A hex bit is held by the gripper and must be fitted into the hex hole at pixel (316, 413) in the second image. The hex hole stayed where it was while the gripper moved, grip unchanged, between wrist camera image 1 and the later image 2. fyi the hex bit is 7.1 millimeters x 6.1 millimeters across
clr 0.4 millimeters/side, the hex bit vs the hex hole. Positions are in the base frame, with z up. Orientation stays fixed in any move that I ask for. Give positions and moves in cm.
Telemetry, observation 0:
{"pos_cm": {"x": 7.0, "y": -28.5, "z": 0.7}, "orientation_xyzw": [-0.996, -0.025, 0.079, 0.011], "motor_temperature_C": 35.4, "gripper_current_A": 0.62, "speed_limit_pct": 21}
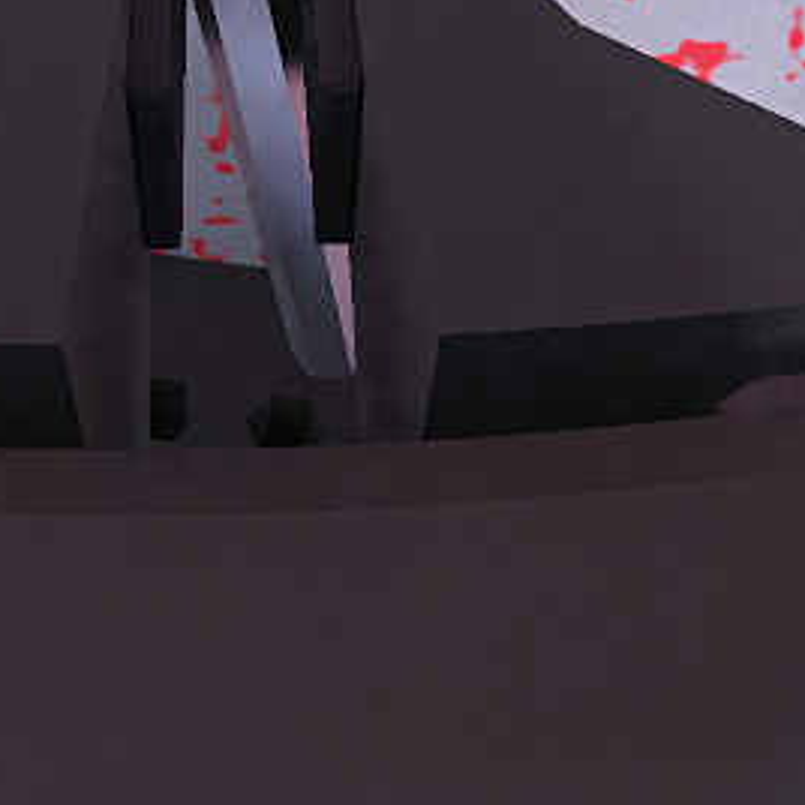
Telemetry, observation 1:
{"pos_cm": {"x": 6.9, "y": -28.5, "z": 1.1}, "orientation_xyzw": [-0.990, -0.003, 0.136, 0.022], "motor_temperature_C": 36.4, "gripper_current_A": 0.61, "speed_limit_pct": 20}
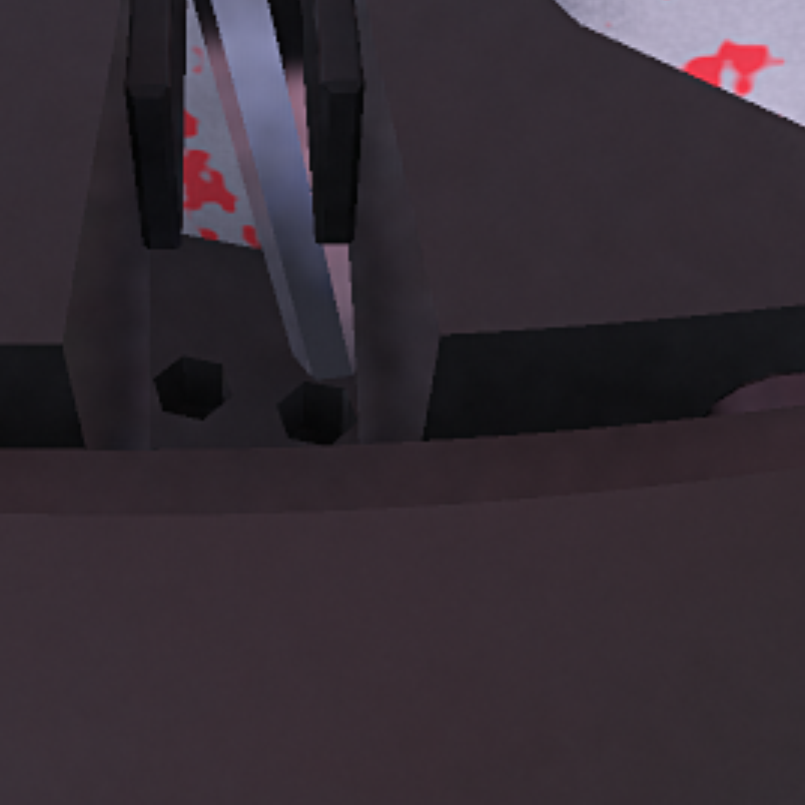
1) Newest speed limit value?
20%

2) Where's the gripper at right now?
{"x": 6.9, "y": -28.5, "z": 1.1}

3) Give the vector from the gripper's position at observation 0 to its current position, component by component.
{"x": -0.1, "y": 0.0, "z": 0.4}

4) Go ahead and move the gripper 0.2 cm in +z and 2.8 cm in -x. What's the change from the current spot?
{"x": -2.8, "y": 0.0, "z": 0.2}
